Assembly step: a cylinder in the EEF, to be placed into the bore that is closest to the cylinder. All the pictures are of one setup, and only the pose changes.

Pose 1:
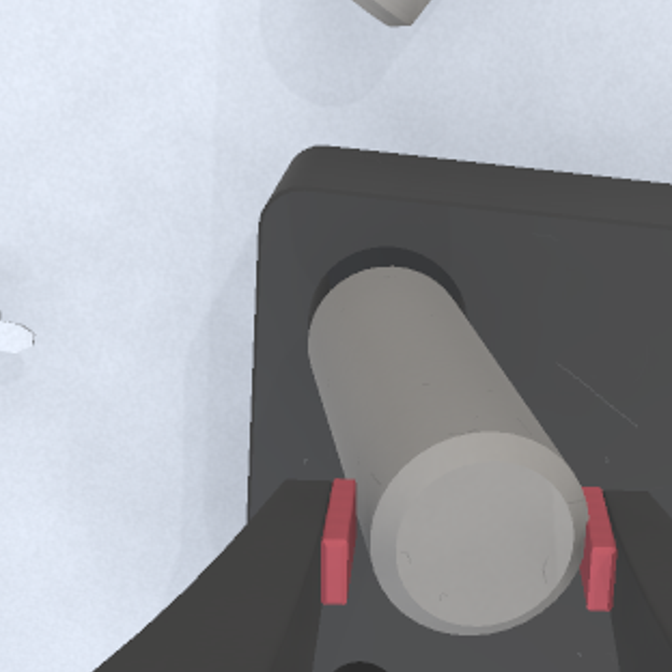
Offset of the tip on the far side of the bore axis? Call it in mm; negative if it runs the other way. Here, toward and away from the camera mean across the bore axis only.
-0.6

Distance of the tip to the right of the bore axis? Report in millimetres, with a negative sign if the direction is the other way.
-0.1

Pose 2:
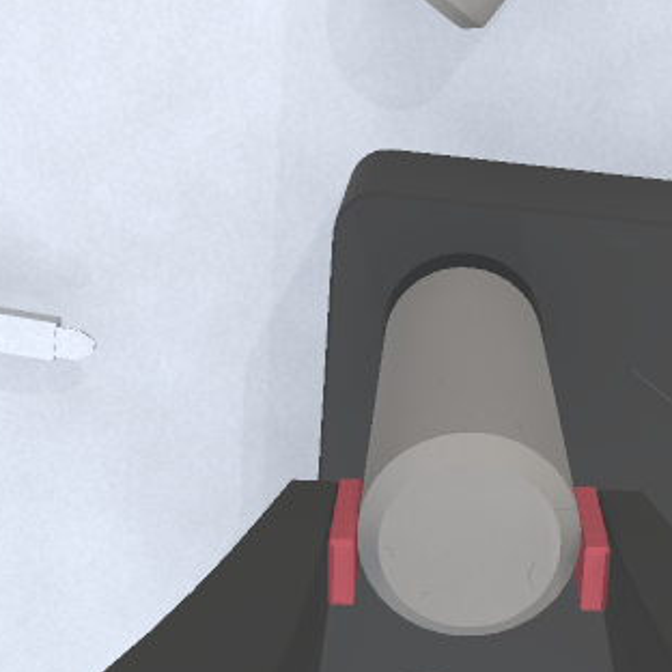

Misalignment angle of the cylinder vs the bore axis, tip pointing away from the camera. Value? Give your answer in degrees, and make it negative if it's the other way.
0

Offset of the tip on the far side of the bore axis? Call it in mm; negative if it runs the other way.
0.0

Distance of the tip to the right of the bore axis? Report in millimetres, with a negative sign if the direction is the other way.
0.0

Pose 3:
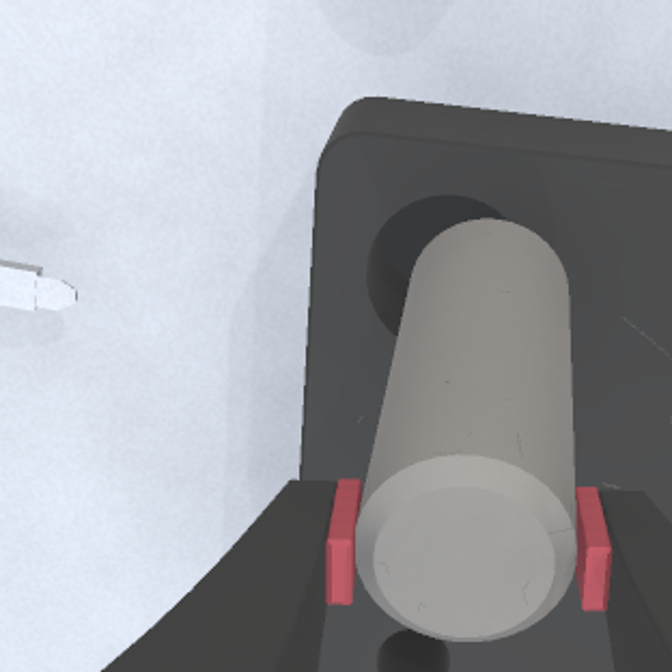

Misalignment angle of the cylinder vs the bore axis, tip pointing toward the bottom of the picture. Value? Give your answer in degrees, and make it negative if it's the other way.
-8

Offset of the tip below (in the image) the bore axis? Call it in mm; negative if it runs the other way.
0.6

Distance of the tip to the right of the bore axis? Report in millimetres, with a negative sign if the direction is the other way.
5.2
